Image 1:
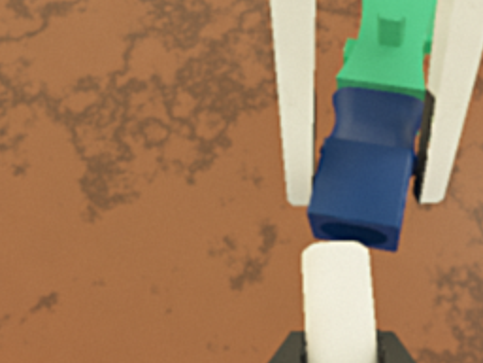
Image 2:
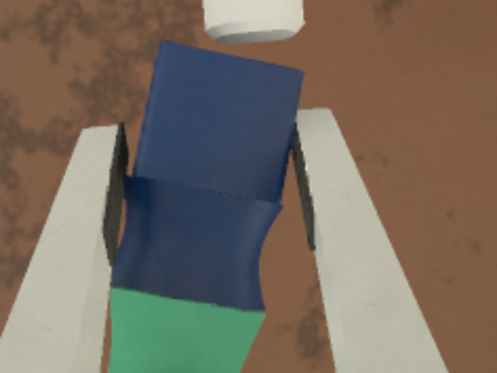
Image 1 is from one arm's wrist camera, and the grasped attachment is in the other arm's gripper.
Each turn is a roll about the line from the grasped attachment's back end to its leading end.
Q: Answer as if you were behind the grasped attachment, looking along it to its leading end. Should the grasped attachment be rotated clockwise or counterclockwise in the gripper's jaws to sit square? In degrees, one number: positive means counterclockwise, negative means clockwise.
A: 9.5
